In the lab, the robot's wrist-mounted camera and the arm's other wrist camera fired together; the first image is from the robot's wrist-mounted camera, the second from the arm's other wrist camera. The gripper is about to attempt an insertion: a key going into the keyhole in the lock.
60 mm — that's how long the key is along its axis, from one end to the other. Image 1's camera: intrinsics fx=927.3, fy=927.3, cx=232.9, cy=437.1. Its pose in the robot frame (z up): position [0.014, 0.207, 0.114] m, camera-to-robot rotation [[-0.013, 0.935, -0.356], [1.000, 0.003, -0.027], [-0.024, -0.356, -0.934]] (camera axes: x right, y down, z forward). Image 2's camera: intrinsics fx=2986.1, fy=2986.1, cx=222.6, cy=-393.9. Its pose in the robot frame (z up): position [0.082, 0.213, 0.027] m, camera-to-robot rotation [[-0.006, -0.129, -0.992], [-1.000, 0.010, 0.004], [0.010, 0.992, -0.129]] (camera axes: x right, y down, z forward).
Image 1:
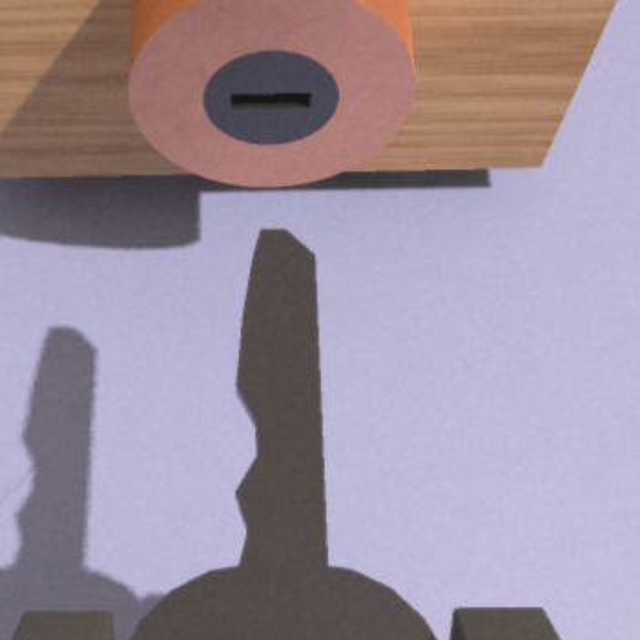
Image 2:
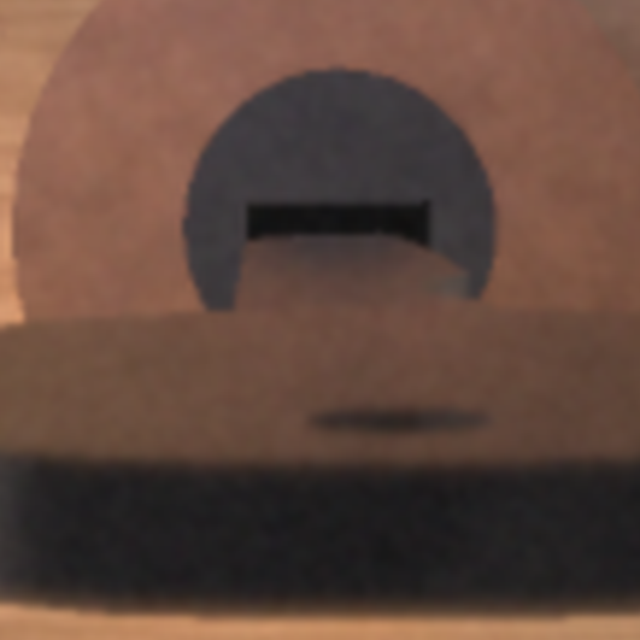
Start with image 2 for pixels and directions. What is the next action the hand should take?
It's lined up and straight, so slide it straight in.
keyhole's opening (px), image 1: (270, 100)
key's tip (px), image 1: (272, 234)
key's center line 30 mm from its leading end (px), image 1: (279, 535)
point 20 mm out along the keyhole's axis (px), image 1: (274, 269)
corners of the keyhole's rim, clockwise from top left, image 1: (230, 93), (311, 92), (310, 107), (231, 108)
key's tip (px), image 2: (349, 259)
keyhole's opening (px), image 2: (339, 227)
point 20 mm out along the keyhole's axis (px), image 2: (348, 268)
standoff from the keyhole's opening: 16 mm
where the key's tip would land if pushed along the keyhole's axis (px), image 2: (342, 227)
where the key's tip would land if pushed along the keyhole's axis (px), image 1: (269, 100)
